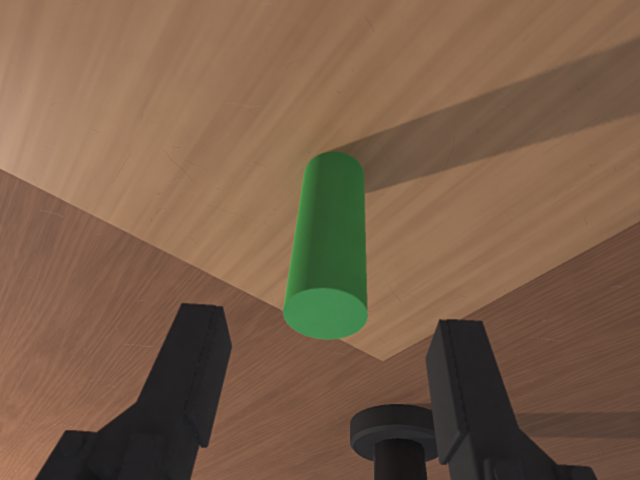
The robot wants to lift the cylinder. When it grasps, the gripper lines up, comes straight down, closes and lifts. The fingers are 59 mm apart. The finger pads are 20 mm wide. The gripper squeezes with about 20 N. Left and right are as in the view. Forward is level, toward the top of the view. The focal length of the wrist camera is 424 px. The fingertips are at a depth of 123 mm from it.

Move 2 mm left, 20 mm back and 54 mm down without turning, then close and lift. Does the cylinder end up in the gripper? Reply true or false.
true

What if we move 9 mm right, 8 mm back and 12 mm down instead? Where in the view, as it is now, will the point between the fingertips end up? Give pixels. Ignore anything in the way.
[357, 316]

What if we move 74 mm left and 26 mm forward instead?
[42, 260]
